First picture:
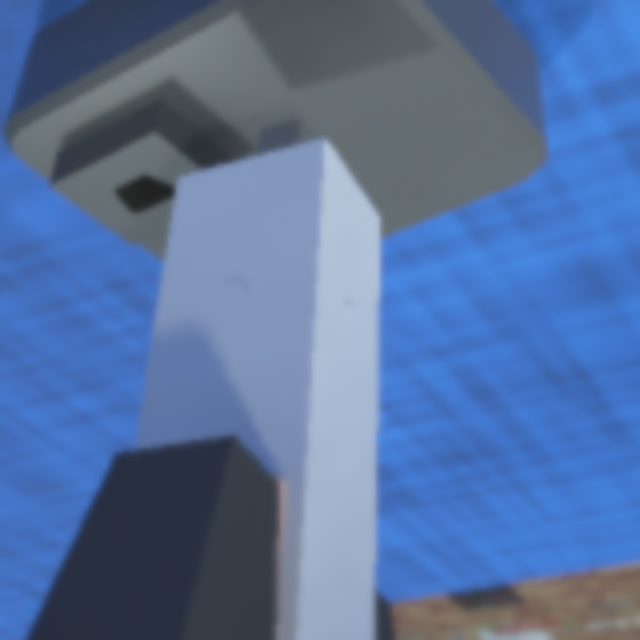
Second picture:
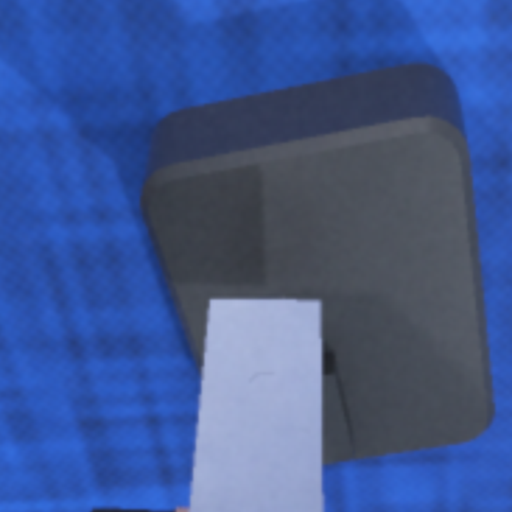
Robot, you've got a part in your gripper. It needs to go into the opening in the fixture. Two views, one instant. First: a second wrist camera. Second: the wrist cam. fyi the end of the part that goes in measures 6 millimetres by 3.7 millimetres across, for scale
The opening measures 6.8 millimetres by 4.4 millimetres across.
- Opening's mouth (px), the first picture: (144, 193)
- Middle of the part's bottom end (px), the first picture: (286, 134)
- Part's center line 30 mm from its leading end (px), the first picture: (261, 422)
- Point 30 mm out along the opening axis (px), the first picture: (92, 468)
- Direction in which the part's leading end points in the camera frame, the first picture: [0.02, -0.74, 0.67]
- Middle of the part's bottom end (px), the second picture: (269, 313)
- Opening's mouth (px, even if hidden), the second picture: (298, 425)
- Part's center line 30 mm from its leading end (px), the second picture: (261, 488)
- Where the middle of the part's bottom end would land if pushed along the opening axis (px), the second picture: (269, 309)
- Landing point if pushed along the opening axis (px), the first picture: (287, 128)

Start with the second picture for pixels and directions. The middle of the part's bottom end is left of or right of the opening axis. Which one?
Left

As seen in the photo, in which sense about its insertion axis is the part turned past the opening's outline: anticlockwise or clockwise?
clockwise

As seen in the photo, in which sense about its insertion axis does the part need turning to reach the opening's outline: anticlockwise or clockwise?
anticlockwise

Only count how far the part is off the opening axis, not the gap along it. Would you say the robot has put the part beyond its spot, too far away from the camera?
No

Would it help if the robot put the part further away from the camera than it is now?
Yes

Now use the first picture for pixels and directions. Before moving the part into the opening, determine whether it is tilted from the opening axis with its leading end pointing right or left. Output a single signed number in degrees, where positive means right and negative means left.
0
